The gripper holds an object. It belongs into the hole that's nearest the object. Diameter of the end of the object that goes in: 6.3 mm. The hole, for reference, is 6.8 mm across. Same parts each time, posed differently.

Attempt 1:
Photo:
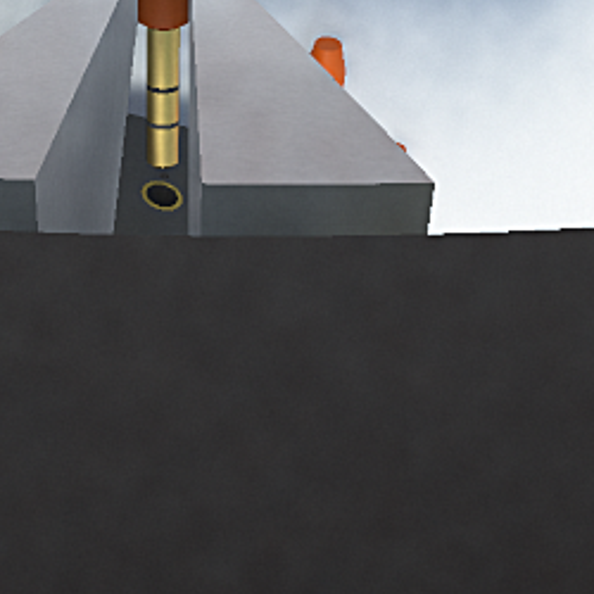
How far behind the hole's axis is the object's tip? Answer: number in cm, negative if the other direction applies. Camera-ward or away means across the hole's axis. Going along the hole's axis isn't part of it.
-0.18

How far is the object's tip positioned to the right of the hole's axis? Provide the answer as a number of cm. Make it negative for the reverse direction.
-0.20

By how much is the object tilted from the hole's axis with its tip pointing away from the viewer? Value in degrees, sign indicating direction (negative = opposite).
-11.0
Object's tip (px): [162, 163]

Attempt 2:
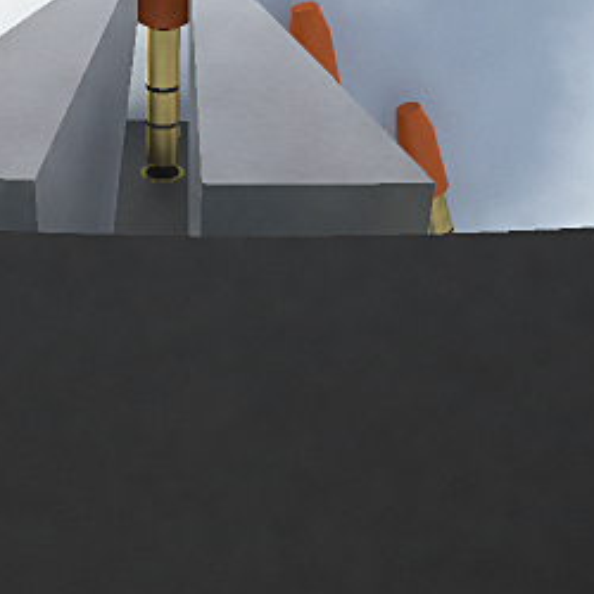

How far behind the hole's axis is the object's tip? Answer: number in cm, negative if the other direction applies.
0.00

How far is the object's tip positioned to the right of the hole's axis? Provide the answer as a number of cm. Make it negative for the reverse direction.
0.00

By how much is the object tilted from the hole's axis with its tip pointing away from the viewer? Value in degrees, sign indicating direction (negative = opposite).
0.0
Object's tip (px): [162, 163]

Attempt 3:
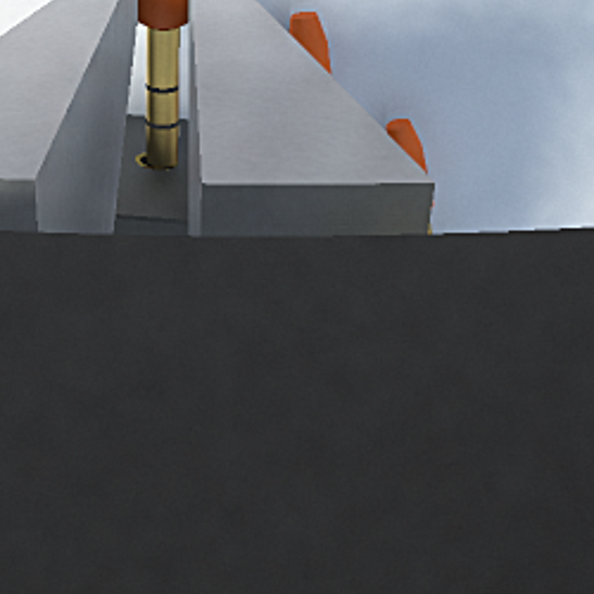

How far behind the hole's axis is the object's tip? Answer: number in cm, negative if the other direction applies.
-0.20

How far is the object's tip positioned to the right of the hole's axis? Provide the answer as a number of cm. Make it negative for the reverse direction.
0.12

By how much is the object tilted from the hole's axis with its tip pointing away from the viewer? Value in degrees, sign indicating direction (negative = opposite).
3.2
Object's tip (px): [162, 163]

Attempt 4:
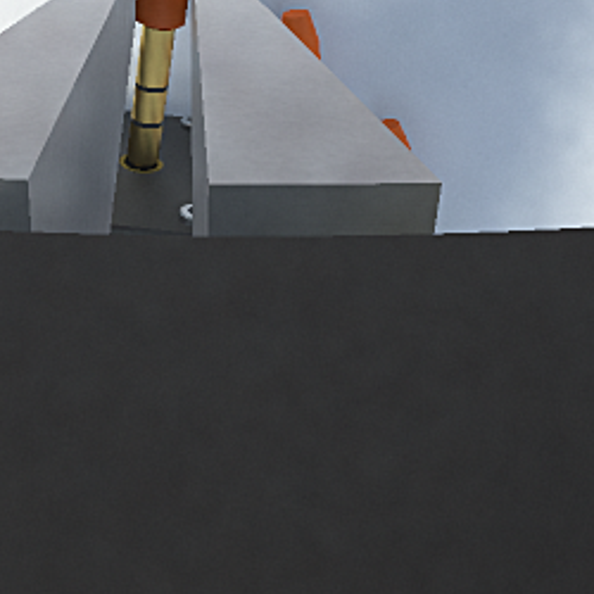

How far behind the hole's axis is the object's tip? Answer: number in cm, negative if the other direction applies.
0.00

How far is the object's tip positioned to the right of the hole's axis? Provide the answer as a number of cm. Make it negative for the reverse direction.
0.02

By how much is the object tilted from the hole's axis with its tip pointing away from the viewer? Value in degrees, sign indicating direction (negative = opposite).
0.2
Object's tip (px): [142, 162]

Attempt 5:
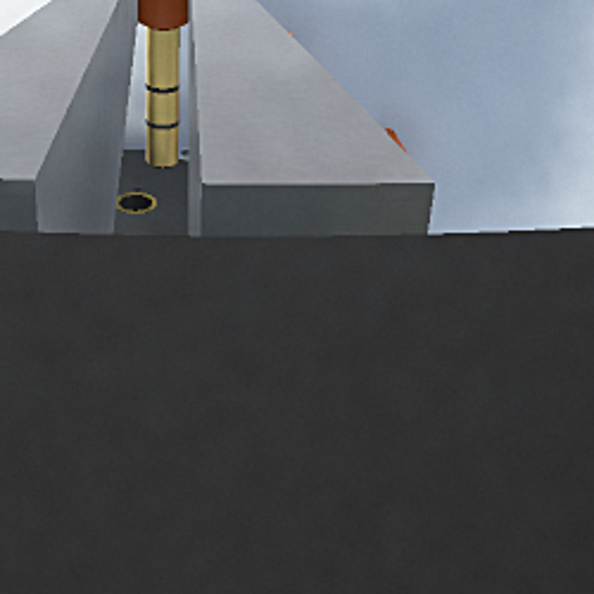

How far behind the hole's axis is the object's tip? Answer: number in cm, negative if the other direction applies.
-0.11

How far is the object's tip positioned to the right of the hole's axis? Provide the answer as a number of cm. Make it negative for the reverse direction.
0.54

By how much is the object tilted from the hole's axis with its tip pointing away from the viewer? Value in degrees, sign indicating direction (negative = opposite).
0.0
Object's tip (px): [162, 163]

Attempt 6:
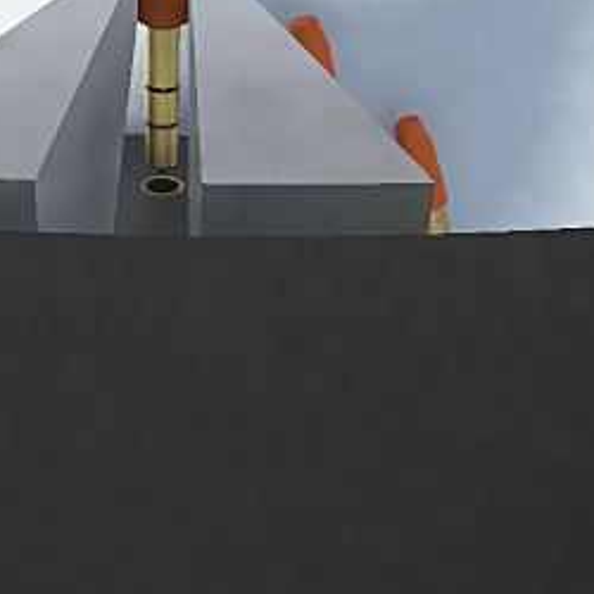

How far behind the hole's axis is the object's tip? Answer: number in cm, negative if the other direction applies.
0.02

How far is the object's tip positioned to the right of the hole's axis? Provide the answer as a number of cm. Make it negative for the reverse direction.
-0.01

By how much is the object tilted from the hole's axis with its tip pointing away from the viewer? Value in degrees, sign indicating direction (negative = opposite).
0.0
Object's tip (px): [162, 164]

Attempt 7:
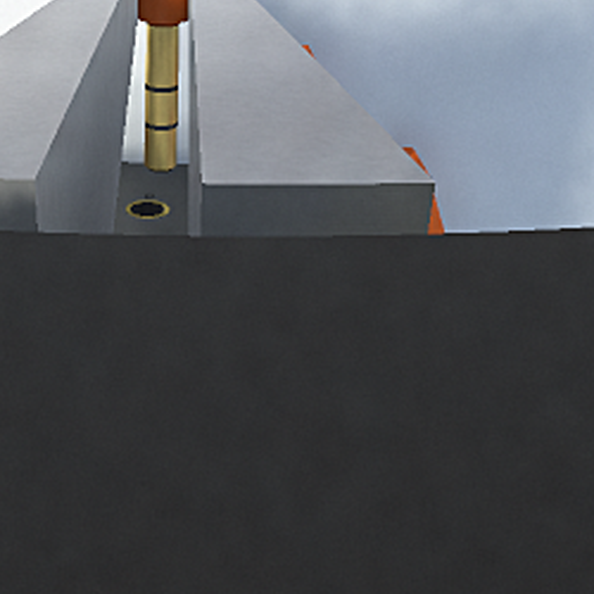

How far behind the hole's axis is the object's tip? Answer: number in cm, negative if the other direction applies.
0.12

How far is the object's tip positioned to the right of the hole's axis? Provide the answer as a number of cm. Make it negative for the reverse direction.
0.25

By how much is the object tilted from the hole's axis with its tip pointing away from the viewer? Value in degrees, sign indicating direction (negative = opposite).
0.0
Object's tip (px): [160, 168]

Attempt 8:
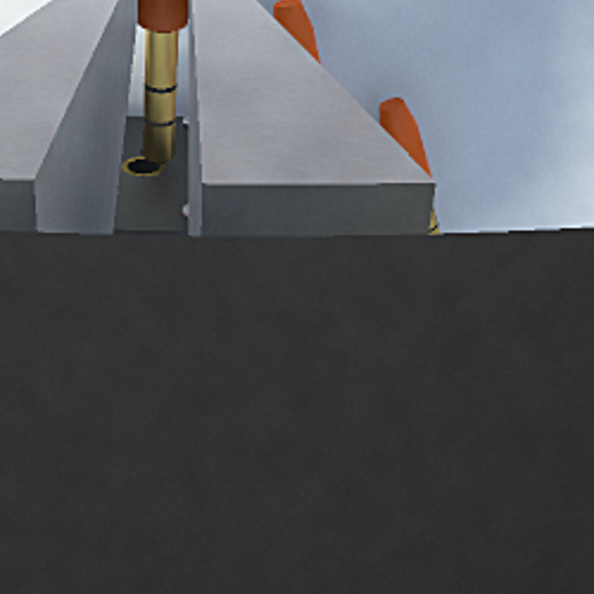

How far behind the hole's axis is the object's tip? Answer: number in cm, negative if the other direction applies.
0.16

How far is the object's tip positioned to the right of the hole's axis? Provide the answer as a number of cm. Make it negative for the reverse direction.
0.30

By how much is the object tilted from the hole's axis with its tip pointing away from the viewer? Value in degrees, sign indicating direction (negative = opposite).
5.1
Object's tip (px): [158, 158]
